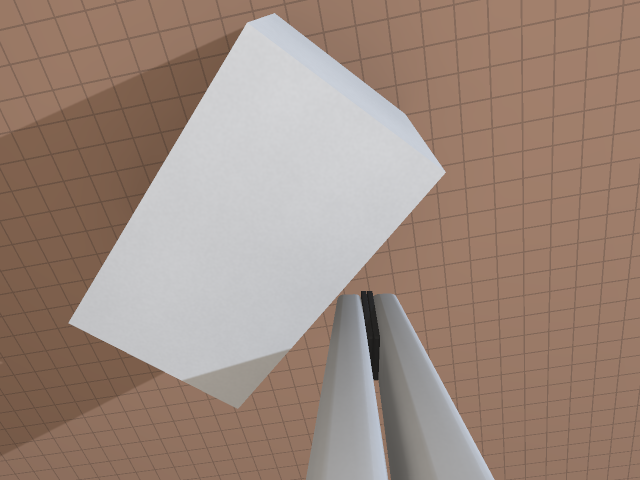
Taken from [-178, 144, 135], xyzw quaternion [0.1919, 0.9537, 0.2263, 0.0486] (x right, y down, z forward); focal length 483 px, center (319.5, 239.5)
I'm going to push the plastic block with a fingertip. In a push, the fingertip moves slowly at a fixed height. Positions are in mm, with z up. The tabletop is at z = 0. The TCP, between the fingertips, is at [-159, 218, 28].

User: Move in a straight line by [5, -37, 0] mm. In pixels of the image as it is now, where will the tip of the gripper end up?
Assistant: [292, 200]

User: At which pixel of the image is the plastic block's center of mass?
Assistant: [256, 206]

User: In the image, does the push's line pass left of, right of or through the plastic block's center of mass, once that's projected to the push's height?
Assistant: Right of it

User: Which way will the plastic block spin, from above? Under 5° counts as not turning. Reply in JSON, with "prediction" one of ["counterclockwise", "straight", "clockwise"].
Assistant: {"prediction": "counterclockwise"}
